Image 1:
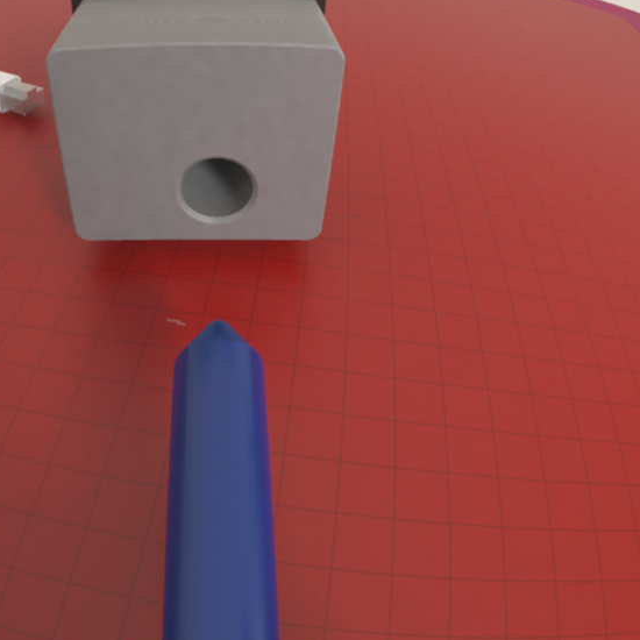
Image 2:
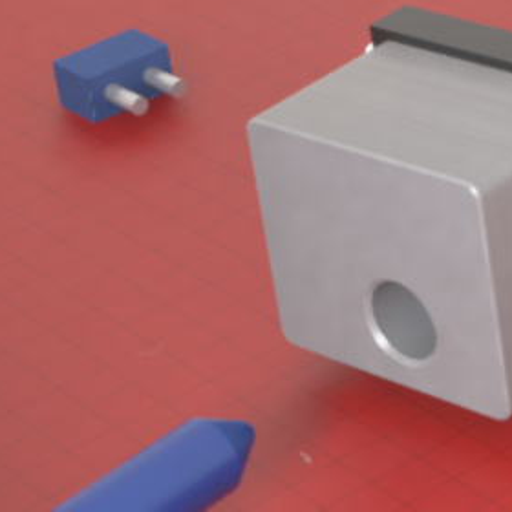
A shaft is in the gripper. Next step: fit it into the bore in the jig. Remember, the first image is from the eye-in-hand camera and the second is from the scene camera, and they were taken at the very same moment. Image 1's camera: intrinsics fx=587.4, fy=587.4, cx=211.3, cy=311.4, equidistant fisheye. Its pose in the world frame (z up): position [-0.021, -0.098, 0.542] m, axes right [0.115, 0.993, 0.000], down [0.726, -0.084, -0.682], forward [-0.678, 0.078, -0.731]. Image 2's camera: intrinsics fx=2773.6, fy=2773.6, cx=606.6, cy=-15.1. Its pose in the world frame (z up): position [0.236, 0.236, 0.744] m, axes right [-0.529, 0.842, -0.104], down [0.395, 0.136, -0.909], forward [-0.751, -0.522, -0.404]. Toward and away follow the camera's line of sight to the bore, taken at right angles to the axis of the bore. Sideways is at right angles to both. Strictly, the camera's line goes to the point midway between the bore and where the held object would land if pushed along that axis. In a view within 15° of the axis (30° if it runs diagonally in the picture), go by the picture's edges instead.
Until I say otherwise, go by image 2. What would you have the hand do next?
It's lined up and straight, so guide it straight in.
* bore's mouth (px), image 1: (216, 191)
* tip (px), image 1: (218, 328)
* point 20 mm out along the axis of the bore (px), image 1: (217, 244)
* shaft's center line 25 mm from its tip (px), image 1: (219, 442)
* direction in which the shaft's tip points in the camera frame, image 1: [0.00, -0.73, 0.68]
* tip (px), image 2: (247, 430)
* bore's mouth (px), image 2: (399, 323)
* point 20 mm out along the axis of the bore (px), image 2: (331, 369)
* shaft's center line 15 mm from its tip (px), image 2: (190, 469)
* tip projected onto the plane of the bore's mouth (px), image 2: (400, 326)
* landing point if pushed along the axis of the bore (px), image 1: (216, 193)
